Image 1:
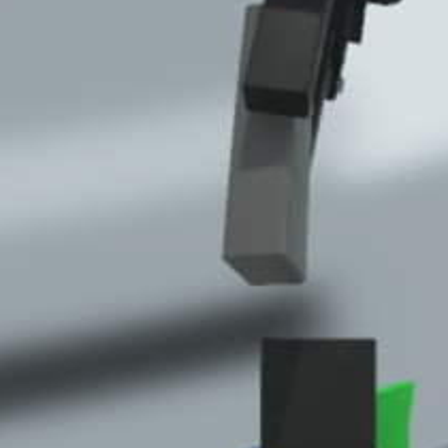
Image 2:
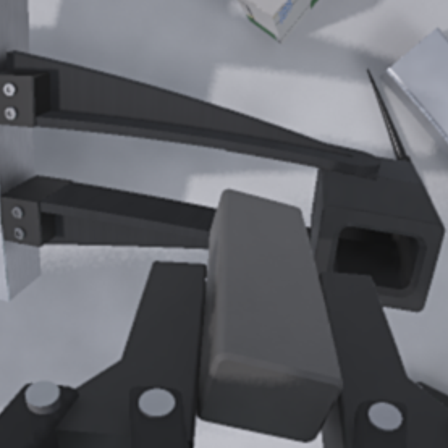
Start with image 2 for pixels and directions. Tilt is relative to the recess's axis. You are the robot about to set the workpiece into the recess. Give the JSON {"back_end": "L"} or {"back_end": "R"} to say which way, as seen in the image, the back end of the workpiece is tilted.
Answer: {"back_end": "R"}
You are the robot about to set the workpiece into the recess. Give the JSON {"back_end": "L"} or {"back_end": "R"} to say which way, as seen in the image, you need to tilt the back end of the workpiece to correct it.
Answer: {"back_end": "L"}
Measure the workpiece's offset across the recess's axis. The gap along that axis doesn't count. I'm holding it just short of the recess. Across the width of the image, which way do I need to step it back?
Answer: To the right.
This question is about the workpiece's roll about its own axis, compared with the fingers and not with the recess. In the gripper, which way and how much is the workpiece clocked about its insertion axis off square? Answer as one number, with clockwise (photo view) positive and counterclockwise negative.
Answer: 11.6°
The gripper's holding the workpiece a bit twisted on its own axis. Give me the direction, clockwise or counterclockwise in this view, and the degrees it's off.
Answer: Clockwise, 11.6°
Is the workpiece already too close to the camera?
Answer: Yes
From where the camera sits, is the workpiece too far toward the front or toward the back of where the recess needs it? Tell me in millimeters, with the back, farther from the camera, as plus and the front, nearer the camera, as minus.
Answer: -15.1 mm
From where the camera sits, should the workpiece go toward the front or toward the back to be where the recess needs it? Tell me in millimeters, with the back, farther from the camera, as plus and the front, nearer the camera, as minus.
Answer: +15.1 mm
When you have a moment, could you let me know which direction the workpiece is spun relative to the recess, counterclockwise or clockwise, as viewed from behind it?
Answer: Clockwise
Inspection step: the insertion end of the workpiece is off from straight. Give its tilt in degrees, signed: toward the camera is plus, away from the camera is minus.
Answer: 2.0°
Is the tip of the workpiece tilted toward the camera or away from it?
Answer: toward
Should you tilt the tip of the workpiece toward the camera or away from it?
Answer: away
